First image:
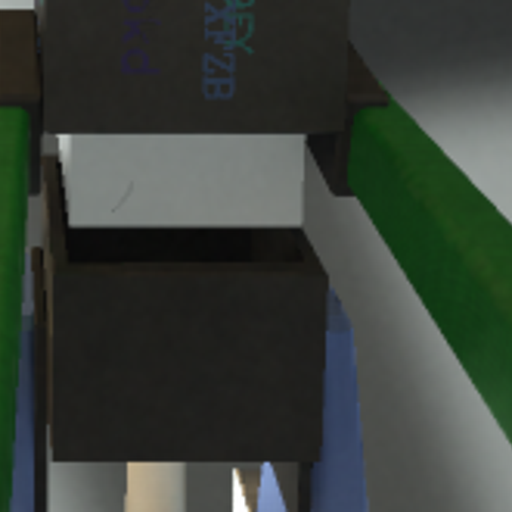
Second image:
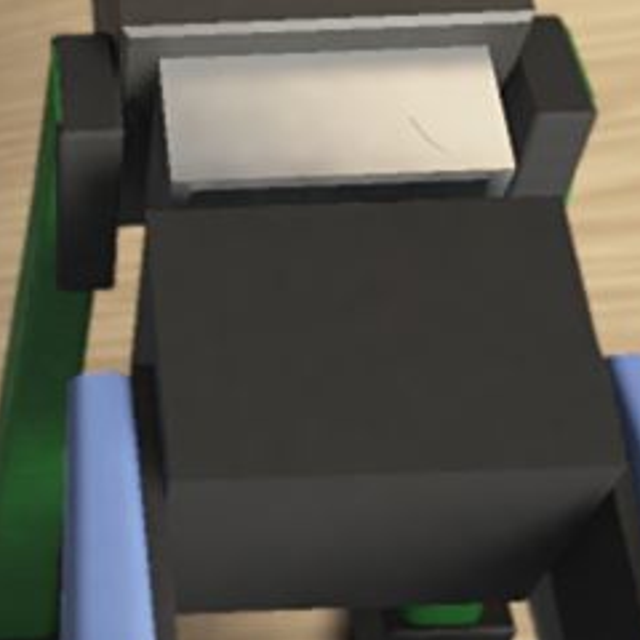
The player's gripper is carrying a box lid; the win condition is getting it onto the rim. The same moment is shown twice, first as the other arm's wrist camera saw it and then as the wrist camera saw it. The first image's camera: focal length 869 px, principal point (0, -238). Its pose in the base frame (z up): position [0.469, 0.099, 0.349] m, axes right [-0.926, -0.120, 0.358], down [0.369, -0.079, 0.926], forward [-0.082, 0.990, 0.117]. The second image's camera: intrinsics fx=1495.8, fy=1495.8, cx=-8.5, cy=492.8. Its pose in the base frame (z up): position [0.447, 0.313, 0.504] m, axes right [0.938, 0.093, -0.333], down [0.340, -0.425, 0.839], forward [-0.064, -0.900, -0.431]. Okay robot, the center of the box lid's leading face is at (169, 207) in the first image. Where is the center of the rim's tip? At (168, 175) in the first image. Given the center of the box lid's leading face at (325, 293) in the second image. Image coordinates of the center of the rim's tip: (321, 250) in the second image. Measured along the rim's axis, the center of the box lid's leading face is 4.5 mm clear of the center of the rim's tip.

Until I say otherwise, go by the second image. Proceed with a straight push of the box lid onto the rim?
Yes. It's lined up and straight, so guide it straight on.
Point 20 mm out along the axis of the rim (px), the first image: (165, 317)
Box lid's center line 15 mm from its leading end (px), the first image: (167, 312)
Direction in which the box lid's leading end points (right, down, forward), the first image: [0.00, -0.99, -0.10]
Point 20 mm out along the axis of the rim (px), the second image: (351, 452)
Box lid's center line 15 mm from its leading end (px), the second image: (348, 446)
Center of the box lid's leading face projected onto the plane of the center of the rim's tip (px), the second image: (318, 250)
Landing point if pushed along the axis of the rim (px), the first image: (170, 175)
